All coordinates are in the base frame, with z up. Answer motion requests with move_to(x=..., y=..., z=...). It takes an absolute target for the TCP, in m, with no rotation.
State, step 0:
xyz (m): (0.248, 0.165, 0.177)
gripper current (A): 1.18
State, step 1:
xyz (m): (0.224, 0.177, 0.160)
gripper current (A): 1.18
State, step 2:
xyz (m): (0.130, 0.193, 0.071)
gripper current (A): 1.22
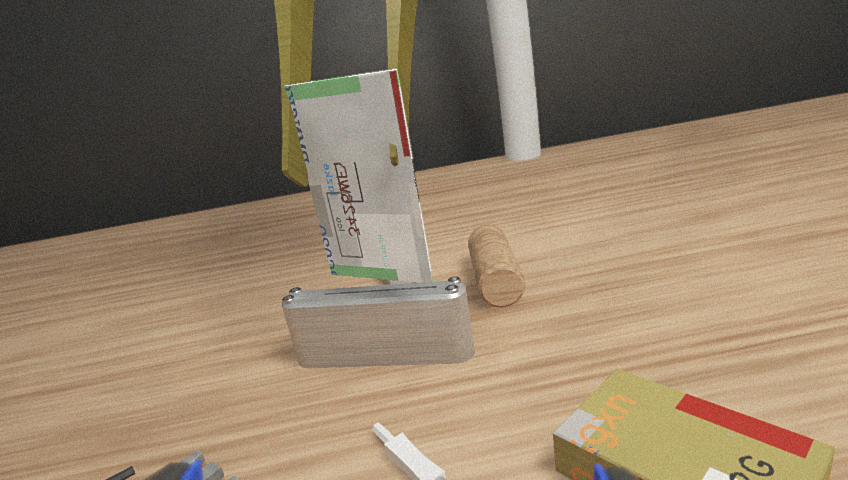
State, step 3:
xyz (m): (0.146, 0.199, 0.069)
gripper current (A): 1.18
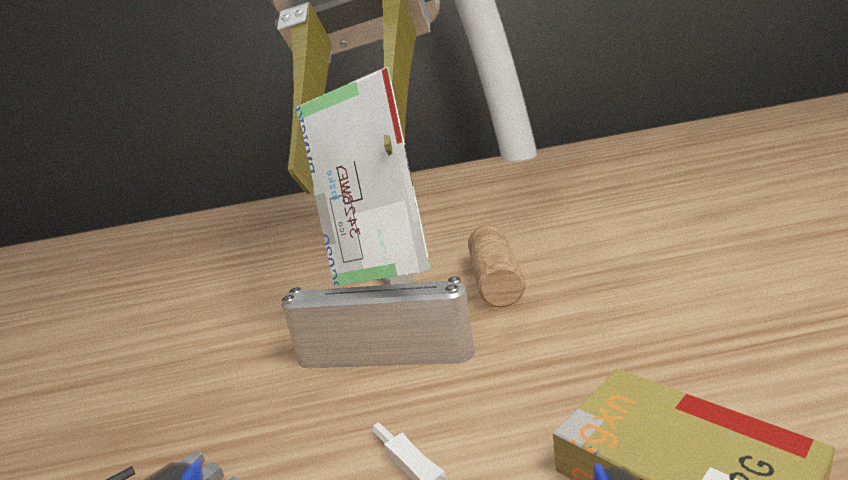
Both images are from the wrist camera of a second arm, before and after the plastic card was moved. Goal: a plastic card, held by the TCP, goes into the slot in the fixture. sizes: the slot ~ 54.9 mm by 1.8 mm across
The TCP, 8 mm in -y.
move_to(x=0.146, y=0.191, z=0.069)
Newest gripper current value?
1.18 A
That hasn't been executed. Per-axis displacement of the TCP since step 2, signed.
(0.016, 0.006, -0.002)
